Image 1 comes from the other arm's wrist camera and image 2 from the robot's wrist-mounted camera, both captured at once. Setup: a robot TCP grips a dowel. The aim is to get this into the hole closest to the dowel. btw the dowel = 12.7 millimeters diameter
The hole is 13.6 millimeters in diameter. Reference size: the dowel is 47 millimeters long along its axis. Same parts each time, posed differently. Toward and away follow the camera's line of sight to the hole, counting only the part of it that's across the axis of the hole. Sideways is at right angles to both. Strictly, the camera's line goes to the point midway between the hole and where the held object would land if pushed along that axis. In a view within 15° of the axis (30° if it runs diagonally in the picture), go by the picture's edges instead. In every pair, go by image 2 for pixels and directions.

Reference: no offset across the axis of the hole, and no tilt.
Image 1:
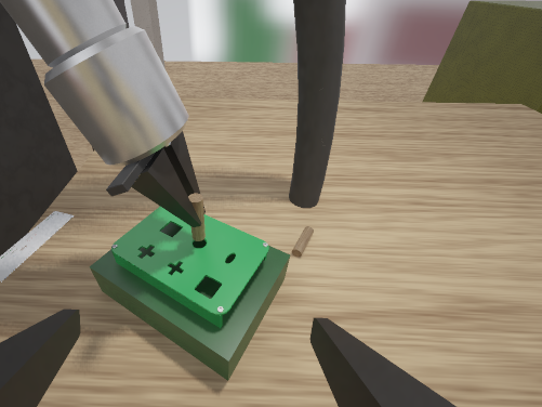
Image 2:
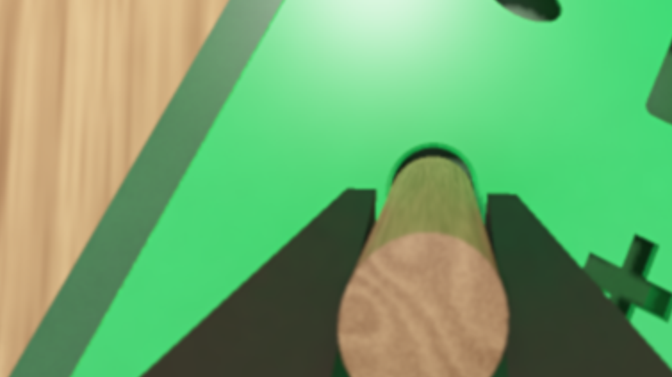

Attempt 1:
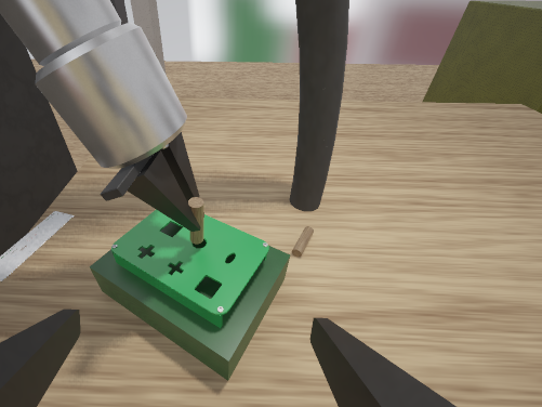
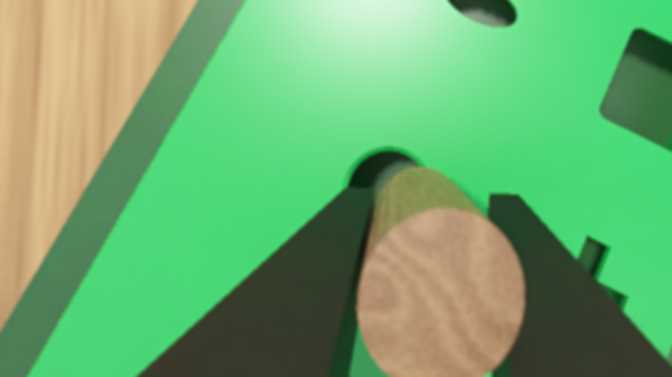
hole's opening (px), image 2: [387, 193]

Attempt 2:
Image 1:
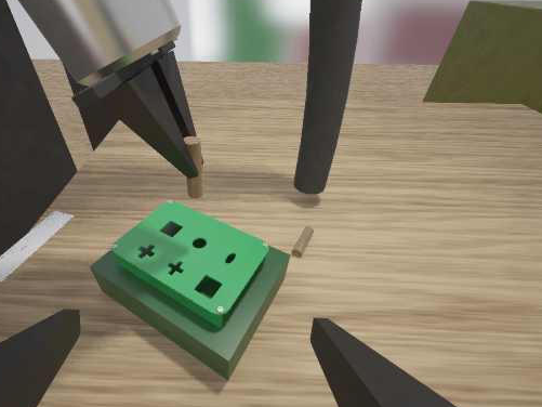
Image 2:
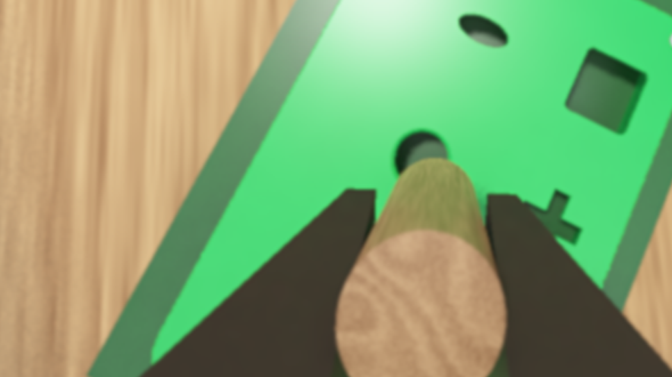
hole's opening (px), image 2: [421, 159]

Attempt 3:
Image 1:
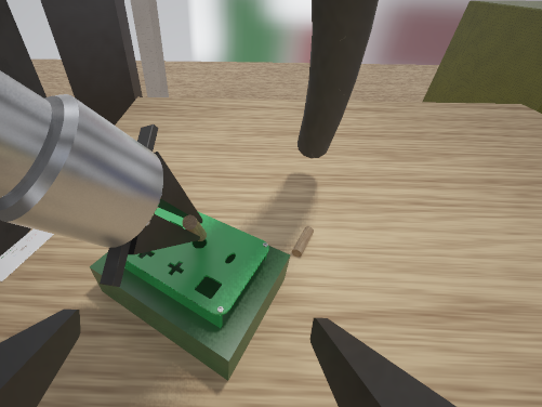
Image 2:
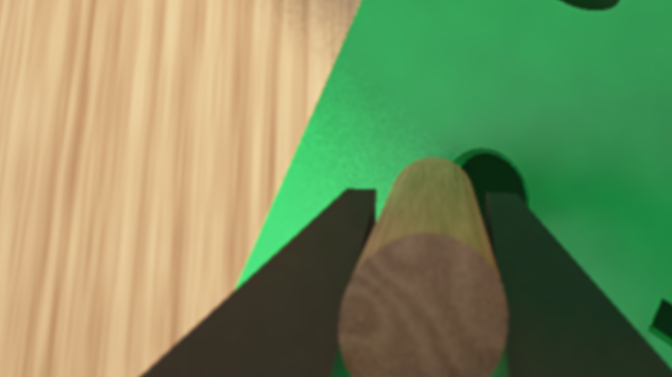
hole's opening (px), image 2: [483, 200]
